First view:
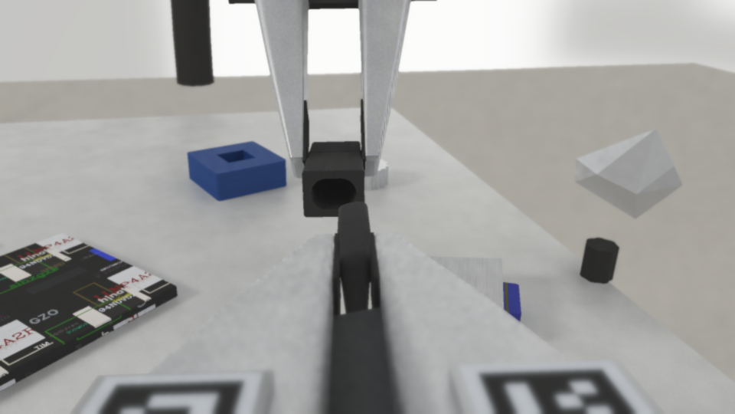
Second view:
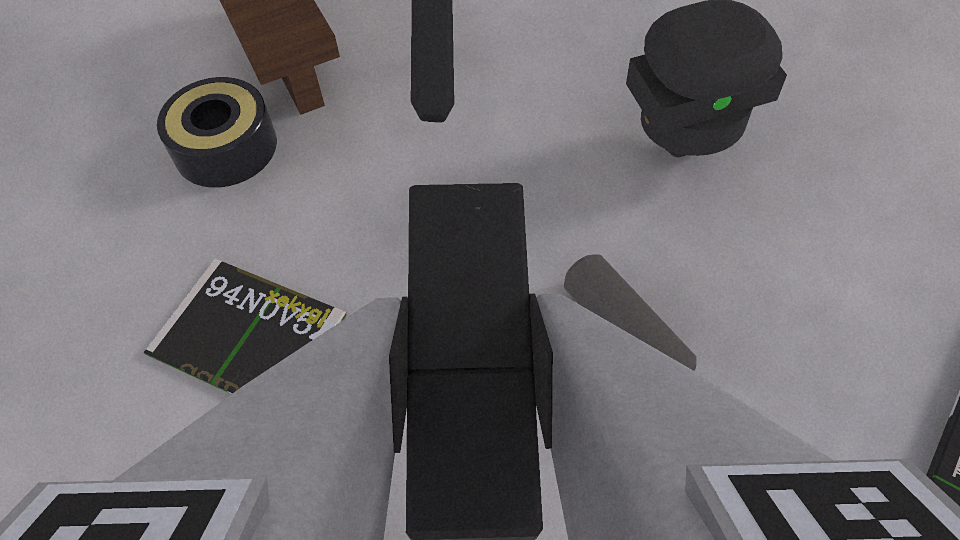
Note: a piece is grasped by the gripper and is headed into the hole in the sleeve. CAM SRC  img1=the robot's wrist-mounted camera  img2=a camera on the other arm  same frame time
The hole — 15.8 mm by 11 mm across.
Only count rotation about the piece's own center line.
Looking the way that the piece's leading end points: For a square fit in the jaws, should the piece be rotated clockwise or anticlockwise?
clockwise
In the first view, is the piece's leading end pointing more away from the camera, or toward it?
away
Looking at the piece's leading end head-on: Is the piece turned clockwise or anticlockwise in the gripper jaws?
clockwise
